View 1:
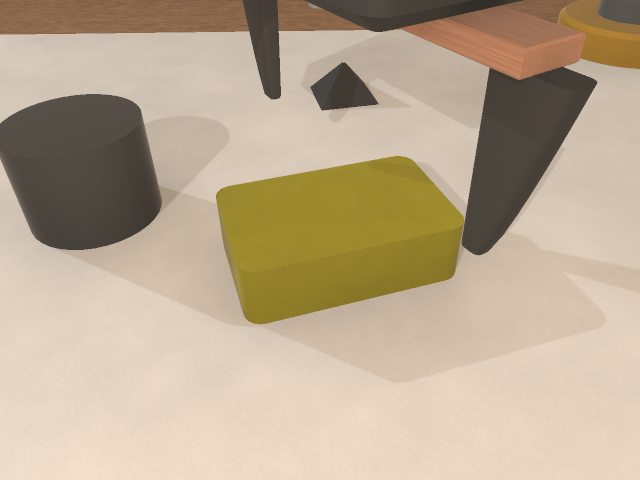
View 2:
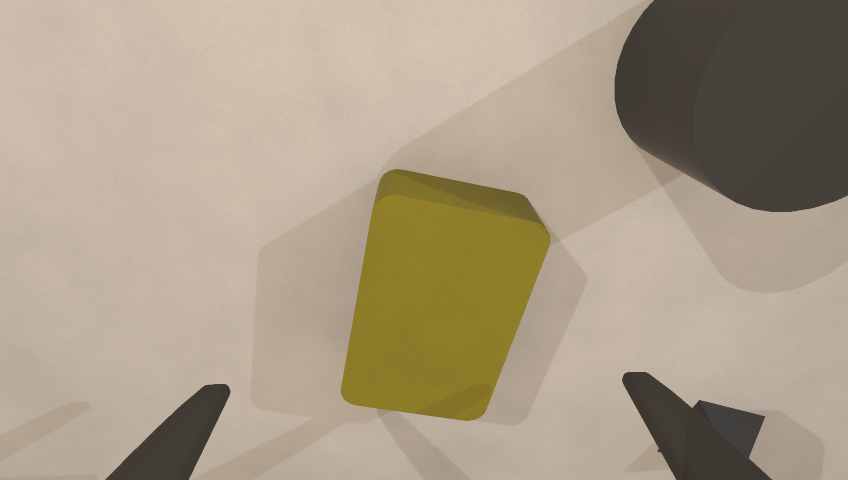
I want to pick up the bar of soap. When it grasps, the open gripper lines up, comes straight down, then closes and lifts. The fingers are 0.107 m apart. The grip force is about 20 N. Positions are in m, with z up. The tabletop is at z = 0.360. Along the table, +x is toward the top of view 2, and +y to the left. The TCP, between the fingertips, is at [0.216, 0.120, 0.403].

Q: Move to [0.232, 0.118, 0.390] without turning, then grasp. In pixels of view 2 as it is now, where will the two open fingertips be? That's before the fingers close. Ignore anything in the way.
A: [243, 312] and [621, 301]

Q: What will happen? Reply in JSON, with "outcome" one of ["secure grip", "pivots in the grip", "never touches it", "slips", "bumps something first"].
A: {"outcome": "never touches it"}

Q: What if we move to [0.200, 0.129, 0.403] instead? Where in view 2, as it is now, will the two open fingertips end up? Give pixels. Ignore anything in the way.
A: [211, 429] and [582, 418]

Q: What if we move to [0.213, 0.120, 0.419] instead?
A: [207, 443] and [647, 430]
